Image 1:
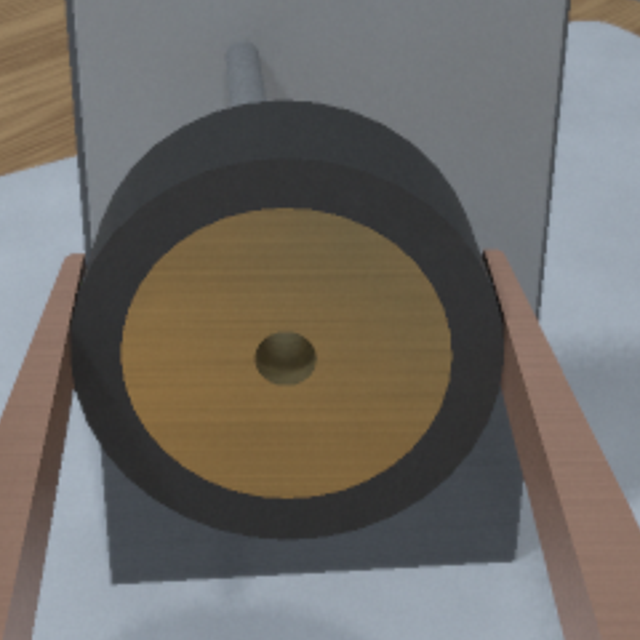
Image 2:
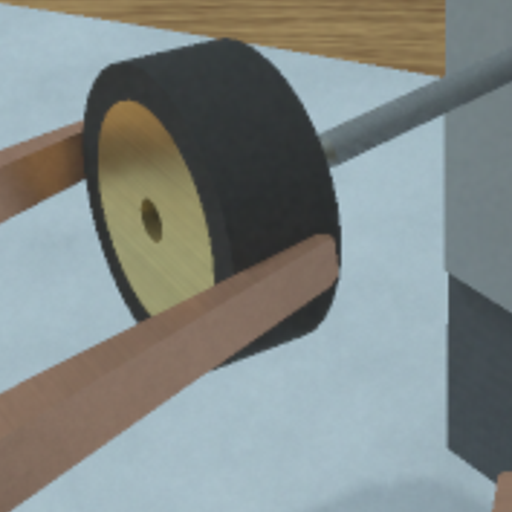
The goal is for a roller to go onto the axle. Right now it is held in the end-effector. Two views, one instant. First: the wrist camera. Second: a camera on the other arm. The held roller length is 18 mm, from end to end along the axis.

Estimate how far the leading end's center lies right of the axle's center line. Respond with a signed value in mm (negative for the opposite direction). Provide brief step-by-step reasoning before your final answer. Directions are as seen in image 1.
Leading end at x=284, y=277, axle at x=264, y=220
Gap along the axis ≈ 13.8 mm
Pushed straight on, it lands at x=275, y=218
Its miss has a component of 10.6 px right
Scale that way ≈ 7.4 px/mm
Offset = 10.6 / 7.4 = 1.4 mm
Answer: 1.4

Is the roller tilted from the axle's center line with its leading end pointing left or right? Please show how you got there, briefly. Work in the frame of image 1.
Leading end at x=284, y=277
10 mm back along its center line: x=285, y=319
If it were straight, that would be at x=291, y=327
The difference has a component of 5.6 px left
At about 8.57 px/mm, that's 5.6 / 8.57 = 0.7 mm
Its back end leans asin(0.7 / 10) = 4° that way, so its leading end points right
Answer: Right

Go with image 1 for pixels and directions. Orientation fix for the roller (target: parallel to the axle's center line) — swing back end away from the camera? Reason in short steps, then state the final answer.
Leading end at x=284, y=277
10 mm back along its center line: x=285, y=319
If it were straight, that would be at x=291, y=327
The difference has a component of 8.4 px toward the camera
At about 7.02 px/mm, that's 8.4 / 7.02 = 1.2 mm
Its back end leans asin(1.2 / 10) = 7° that way, so its leading end points away from the camera
Answer: Yes
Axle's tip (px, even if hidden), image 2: x=319, y=154
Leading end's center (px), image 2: x=255, y=188
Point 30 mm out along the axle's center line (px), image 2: x=164, y=228
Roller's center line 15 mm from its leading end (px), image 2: x=170, y=214
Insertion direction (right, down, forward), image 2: [0.71, -0.40, 0.58]
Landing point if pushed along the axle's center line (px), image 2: x=324, y=155

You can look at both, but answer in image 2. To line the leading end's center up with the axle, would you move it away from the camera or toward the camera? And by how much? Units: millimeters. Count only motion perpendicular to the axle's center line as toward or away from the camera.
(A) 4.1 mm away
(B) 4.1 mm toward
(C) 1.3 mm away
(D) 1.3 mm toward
C

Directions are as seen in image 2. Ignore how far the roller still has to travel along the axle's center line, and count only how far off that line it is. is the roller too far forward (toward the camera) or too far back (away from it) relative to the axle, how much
too far forward, 1.3 mm
